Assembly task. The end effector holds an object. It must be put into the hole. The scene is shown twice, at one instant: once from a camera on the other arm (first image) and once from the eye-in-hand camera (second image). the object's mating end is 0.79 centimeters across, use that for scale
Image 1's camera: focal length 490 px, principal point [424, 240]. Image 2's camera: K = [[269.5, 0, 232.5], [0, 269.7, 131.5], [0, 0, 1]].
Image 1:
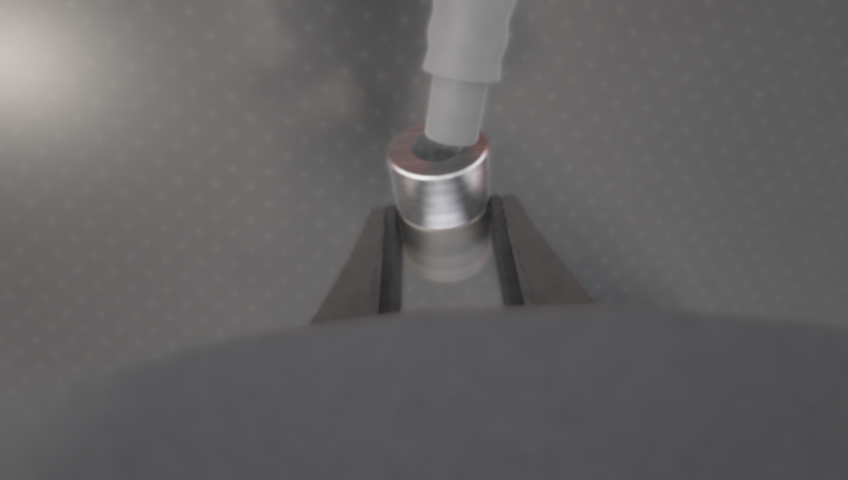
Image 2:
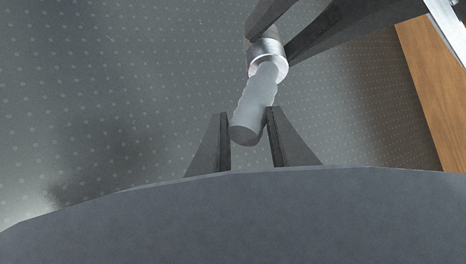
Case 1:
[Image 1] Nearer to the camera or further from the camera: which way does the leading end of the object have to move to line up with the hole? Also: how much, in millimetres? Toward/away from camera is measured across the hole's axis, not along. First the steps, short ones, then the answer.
Image 1: tip at [450, 137], hole at [436, 145]
Image 2: tip at [268, 69], hole at [267, 71]
Let g be the gap along the axis, d the offset away from image 1's camera, and s the offset to the right in image 1
s ≈ 2.2 mm
In image 1 it looks 0.9 mm out along the axis: 0.83 g + 0.56 d - 0.01 s = 0.9
In image 2 it looks 0.4 mm across the axis (right is positive): -0.81 d - 0.58 s = 0.4
Solving: g = 2.5 mm, d = -2.1 mm
=> Further, 2.1 mm

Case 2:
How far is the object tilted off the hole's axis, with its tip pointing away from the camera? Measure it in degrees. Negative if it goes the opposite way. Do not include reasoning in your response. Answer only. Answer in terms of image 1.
-17

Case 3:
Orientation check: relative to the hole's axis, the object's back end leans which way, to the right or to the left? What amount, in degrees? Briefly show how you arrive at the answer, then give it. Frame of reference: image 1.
Tip at [450, 137]
10 mm back along its center line: [462, 67]
If it were straight, that would be at [445, 74]
The difference has a component of 17.8 px to the right
At about 7.41 px/mm, that's 17.8 / 7.41 = 2.4 mm
Its back end leans asin(2.4 / 10) = 14° that way, so its tip points to the left
=> Right, 14°
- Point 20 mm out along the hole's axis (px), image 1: [422, 13]
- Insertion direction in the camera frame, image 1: [0.11, 0.70, 0.71]
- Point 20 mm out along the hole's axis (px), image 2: [275, 109]
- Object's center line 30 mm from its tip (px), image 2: [244, 132]
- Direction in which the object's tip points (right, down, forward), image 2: [0.32, -0.77, 0.56]
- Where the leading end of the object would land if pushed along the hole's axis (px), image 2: [267, 65]
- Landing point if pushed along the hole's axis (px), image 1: [452, 152]
